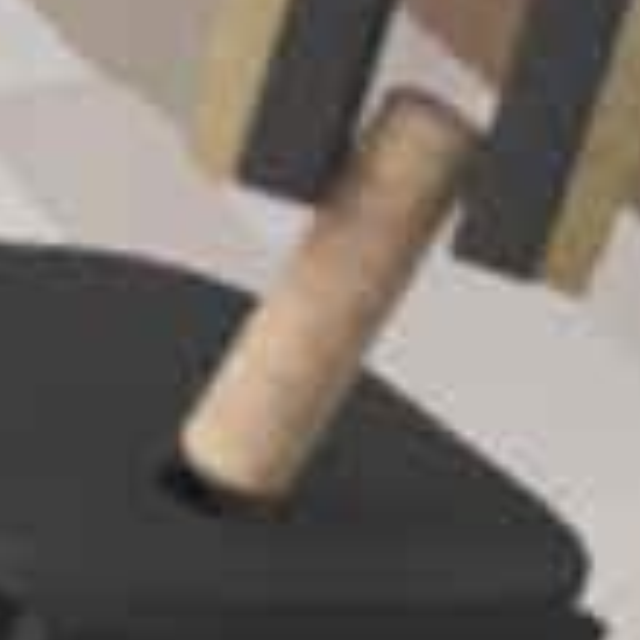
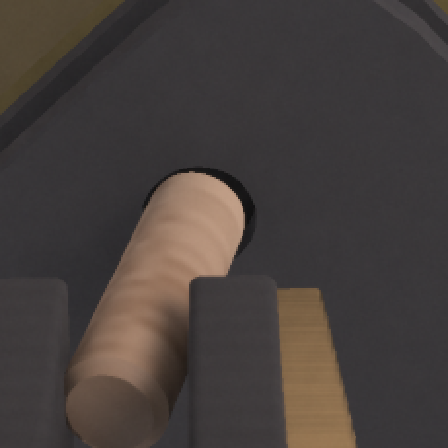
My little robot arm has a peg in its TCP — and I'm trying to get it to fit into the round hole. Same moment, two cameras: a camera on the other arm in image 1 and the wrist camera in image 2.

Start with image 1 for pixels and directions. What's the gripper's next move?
Swing the peg's back end 12° to the left, pivoting on its tip. Move the peg 2 mm further from the camera. Then guide it straight in.
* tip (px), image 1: x=228, y=472
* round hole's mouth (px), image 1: x=223, y=494
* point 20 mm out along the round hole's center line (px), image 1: x=303, y=249
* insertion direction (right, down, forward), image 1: [-0.26, 0.91, 0.33]
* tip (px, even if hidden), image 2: x=199, y=211
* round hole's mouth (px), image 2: x=198, y=219
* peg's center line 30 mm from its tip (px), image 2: x=115, y=401
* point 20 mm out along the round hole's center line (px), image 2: x=199, y=332
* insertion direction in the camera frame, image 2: [-0.02, -0.39, 0.92]
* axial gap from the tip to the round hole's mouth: 3 mm
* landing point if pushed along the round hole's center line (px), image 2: x=199, y=198
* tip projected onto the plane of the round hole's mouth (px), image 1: x=218, y=502
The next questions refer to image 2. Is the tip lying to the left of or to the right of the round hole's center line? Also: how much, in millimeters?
0 mm
